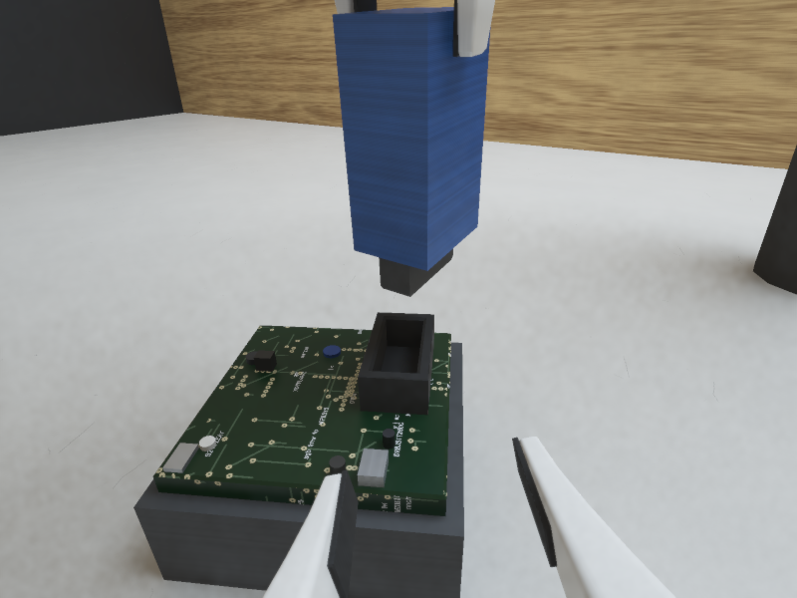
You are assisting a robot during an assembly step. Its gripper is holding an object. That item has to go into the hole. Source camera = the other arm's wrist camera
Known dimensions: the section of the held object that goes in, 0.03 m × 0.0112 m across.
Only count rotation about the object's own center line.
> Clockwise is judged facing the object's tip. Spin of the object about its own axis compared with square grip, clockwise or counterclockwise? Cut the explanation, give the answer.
Counterclockwise
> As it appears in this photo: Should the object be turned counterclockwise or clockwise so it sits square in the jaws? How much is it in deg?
2 deg counterclockwise
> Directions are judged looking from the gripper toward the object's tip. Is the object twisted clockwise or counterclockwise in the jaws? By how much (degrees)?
2 deg clockwise
